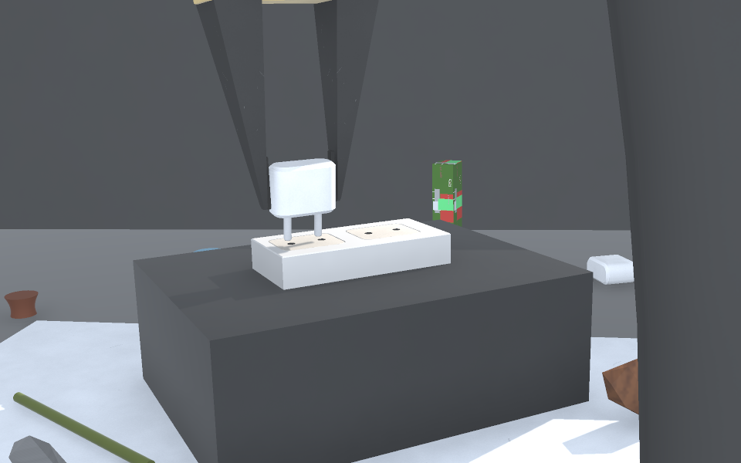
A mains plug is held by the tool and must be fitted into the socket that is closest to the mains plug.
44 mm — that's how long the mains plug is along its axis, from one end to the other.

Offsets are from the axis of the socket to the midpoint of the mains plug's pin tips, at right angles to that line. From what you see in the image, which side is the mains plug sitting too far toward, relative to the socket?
The left
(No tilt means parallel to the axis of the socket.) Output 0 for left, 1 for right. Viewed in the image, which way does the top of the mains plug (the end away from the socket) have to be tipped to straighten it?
0
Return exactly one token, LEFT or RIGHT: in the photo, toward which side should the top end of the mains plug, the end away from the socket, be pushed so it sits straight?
LEFT
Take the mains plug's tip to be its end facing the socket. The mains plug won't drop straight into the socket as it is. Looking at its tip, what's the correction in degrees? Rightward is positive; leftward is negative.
+2°
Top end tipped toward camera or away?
toward
